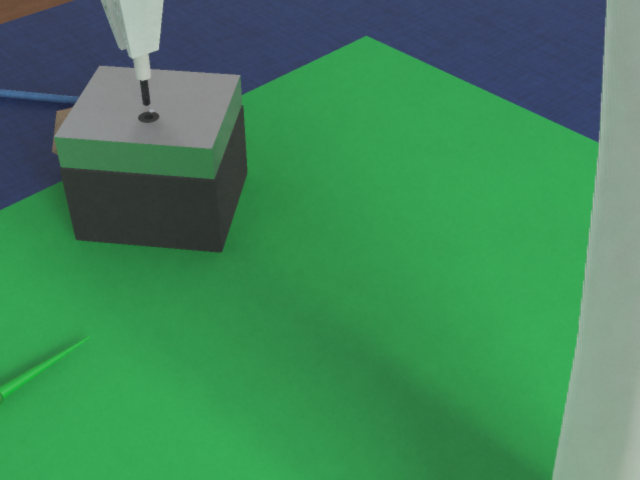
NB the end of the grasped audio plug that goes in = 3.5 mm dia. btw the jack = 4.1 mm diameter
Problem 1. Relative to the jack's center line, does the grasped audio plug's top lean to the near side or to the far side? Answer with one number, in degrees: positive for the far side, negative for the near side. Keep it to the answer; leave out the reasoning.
1

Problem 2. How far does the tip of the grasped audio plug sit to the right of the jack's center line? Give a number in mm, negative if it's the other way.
-0.1

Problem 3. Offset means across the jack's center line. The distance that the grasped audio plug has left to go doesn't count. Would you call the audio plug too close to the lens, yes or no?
No

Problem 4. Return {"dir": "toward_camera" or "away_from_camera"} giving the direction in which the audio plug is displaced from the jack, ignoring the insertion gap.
{"dir": "away_from_camera"}

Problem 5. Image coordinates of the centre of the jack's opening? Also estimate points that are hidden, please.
(148, 117)

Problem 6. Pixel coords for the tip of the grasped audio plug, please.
(146, 104)

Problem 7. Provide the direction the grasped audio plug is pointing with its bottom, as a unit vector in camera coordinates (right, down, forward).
[-0.02, 0.77, 0.63]

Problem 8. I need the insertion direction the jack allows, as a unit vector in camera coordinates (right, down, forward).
[0.00, 0.76, 0.64]

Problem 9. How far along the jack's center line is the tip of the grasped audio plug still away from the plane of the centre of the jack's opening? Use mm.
1.7 mm

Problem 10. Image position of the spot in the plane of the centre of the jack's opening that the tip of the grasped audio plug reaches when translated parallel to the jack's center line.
(147, 107)
